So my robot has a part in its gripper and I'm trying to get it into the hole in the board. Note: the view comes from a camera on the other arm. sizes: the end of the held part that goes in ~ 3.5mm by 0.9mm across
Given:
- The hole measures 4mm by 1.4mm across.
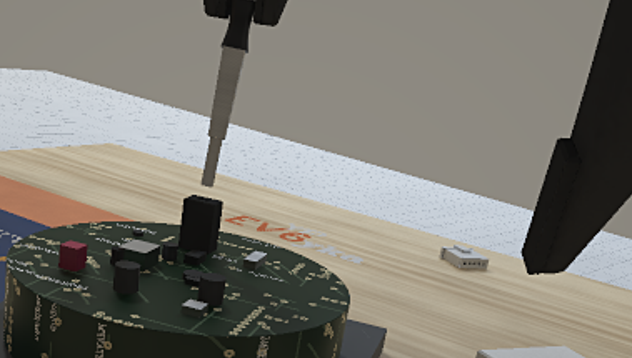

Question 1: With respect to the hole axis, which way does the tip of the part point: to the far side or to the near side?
Near side
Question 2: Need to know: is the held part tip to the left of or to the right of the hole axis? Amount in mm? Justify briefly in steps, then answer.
Tip at [206, 186], hole at [203, 199]
Gap along the axis ≈ 4.1 mm
Pushed straight in, it lands at [204, 200]
Its miss has a component of 1.2 px right
Scale that way ≈ 3.54 px/mm
Offset = 1.2 / 3.54 = 0.3 mm
=> Right, 0.3 mm
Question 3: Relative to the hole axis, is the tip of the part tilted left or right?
Left
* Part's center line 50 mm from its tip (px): [243, 4]
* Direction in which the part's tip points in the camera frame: [-0.21, 0.96, 0.16]
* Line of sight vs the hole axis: 77°
